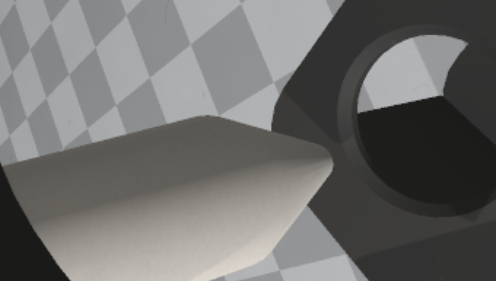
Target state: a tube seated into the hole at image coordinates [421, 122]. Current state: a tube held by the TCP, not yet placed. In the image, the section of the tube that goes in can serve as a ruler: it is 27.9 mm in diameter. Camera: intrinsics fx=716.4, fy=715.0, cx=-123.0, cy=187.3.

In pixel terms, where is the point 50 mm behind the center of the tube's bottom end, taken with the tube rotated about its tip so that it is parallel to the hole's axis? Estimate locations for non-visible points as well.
(80, 215)
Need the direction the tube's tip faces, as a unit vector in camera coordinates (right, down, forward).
[0.91, -0.23, 0.33]
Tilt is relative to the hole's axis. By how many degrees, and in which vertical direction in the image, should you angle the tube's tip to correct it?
3° down
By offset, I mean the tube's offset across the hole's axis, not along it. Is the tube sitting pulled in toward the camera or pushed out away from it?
Pushed out away from the camera, 16 mm.
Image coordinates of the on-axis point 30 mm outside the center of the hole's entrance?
(275, 154)
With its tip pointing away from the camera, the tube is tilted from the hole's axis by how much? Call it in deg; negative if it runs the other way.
6
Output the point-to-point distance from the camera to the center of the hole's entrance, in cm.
15.4 cm
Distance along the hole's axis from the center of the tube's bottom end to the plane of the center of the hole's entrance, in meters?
0.008 m
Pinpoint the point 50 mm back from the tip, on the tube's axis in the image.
(101, 226)
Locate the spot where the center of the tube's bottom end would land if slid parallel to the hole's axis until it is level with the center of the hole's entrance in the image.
(349, 154)
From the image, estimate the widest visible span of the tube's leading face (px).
38 px
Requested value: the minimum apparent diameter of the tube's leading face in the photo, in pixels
32 px
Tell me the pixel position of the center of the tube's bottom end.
(315, 161)
